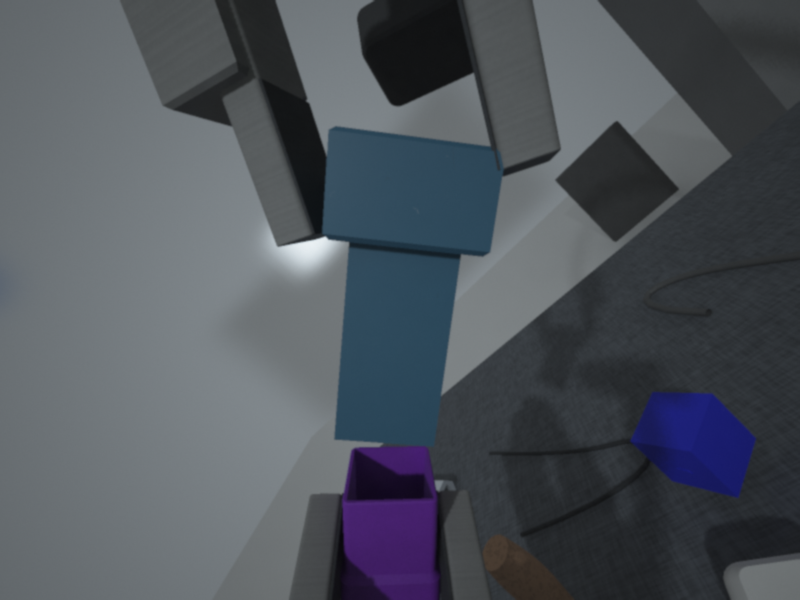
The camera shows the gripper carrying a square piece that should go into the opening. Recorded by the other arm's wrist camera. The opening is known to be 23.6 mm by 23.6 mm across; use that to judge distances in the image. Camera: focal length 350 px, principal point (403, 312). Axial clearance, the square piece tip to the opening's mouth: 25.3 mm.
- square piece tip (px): (384, 417)
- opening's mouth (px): (390, 471)
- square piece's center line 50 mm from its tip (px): (406, 212)
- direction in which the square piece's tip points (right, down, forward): [-0.11, 0.97, 0.21]
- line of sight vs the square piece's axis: 61 degrees
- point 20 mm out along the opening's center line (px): (389, 410)
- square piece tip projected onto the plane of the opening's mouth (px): (385, 504)
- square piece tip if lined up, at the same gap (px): (389, 393)
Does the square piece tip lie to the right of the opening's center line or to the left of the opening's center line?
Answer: left
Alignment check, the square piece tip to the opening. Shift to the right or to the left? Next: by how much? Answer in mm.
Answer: right, 1 mm
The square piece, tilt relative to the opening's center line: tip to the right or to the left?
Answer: left
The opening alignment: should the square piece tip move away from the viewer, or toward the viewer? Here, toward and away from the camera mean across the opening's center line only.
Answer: away
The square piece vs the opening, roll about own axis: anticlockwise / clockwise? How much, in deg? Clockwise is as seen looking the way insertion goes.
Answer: 0 degrees
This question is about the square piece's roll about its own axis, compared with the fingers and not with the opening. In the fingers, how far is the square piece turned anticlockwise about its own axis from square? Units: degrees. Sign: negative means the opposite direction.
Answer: 21
